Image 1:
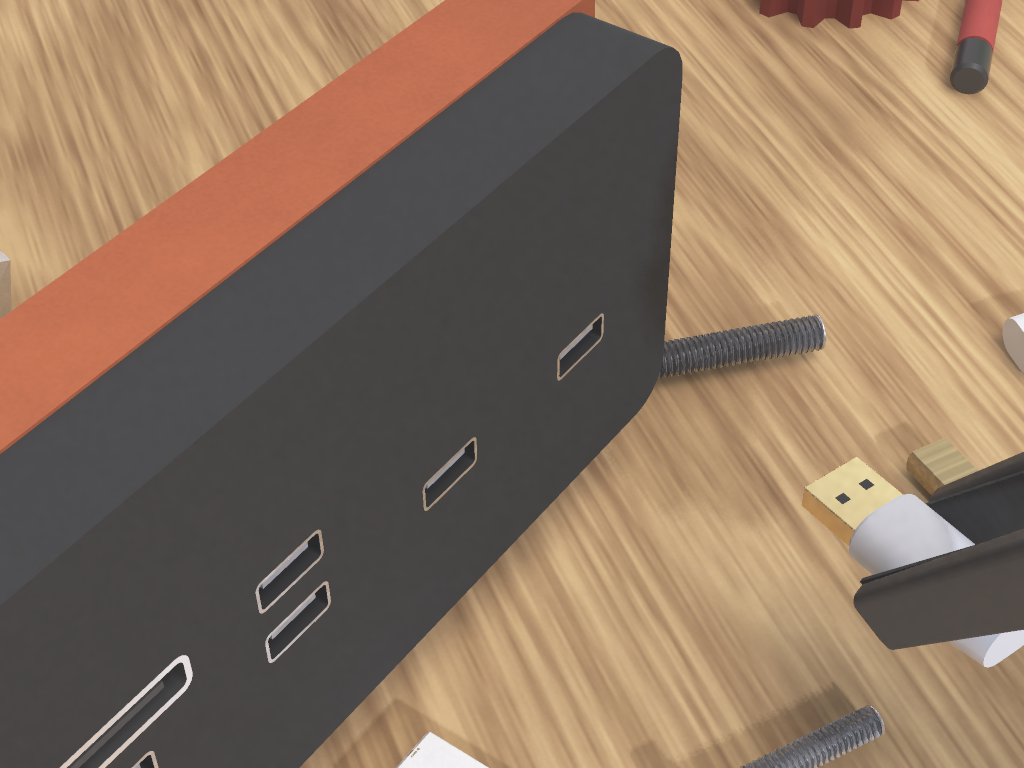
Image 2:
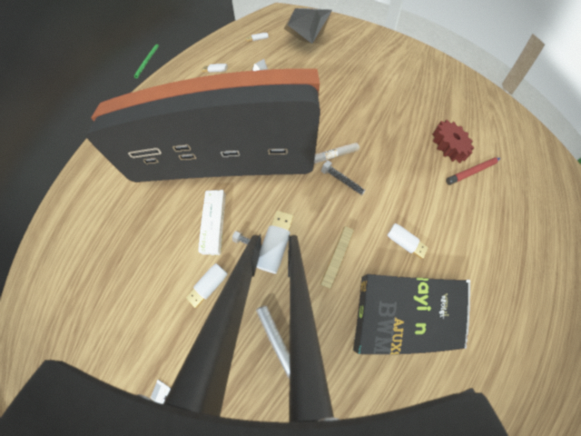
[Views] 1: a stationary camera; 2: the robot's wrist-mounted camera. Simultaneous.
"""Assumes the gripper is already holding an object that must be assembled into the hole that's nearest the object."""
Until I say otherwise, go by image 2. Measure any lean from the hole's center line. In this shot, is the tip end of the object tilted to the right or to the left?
It's tilted to the right.
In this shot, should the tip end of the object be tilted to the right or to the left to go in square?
It should be tilted to the left.
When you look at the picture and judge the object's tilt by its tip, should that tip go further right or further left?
The tip should go further left.
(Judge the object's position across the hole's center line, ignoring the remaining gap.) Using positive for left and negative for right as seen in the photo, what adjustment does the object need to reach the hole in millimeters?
+5.6 mm
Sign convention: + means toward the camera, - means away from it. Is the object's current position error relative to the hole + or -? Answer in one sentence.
The error is -.
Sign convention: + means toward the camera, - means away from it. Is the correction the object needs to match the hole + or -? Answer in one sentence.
The correction is +.
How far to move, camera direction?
8.6 mm toward the camera.
